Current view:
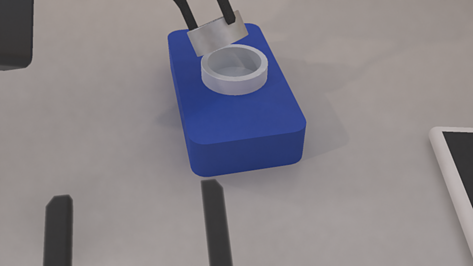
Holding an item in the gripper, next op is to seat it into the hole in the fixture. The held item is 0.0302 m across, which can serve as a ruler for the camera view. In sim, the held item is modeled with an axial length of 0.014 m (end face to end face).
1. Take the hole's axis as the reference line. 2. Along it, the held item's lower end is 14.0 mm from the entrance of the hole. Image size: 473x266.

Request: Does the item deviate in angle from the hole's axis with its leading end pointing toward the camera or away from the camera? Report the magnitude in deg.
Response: 27° toward
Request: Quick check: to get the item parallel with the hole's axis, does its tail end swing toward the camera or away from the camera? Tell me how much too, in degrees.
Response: 27° toward
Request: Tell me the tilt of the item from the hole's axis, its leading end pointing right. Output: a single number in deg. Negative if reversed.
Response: 23
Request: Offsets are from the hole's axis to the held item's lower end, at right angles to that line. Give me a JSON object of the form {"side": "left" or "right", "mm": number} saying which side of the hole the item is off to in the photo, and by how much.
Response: {"side": "left", "mm": 6.4}
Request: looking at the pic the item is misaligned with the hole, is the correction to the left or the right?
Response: to the right
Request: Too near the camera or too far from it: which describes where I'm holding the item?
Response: Too near the camera.
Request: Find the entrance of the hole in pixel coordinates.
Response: (234, 61)
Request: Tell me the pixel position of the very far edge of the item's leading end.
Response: (227, 41)
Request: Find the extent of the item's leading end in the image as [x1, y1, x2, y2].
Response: [197, 33, 248, 56]
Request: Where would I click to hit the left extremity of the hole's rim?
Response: (207, 61)
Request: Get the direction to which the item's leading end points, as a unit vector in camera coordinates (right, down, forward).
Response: [0.40, 0.89, 0.24]
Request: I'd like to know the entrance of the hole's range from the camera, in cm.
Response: 28.4 cm
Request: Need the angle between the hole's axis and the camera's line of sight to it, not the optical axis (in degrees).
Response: 57
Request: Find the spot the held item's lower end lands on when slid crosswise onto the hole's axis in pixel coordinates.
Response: (234, 39)
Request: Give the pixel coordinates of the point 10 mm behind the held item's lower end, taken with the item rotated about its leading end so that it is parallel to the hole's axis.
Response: (222, 28)
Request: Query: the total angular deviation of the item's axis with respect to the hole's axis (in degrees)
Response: 35
